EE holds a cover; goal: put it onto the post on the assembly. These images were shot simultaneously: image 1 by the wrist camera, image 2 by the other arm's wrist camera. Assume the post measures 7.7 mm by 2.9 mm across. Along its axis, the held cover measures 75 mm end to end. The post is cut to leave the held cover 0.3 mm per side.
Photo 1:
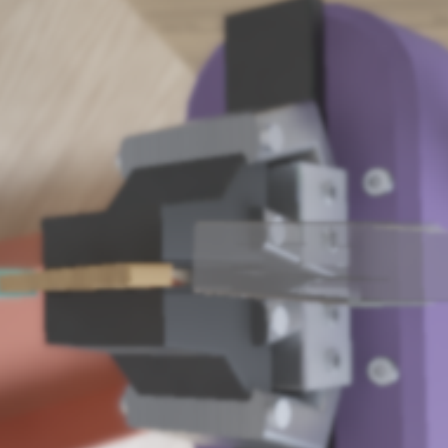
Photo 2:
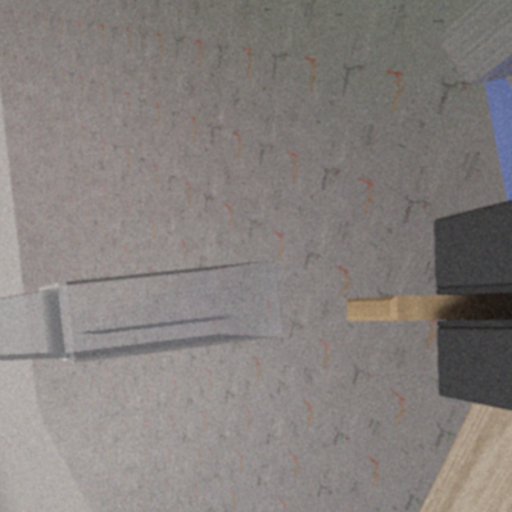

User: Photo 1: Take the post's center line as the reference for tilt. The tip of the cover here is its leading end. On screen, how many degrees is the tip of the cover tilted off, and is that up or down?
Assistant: 5°, up
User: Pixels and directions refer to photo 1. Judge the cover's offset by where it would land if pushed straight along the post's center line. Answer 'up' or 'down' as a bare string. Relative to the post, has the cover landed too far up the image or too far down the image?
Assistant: up
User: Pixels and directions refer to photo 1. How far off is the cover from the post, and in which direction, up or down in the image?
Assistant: 1.4 mm up
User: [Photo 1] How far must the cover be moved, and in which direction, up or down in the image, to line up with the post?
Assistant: 1.4 mm down
